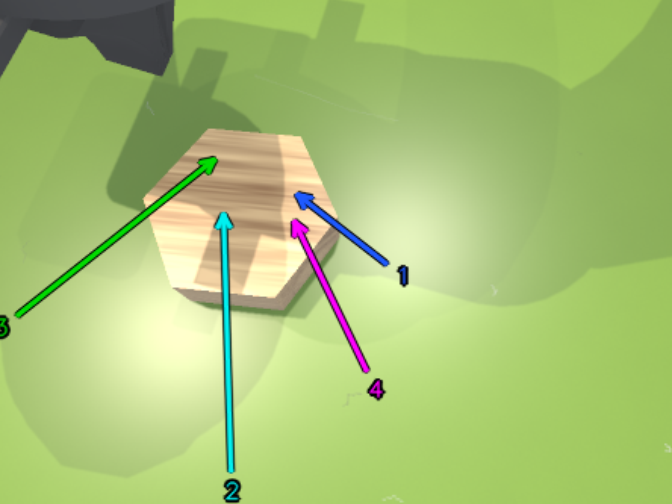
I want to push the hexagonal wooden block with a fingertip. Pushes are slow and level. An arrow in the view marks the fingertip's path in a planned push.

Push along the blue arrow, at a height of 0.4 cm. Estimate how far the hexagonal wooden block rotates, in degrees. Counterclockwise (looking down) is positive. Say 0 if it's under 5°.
30
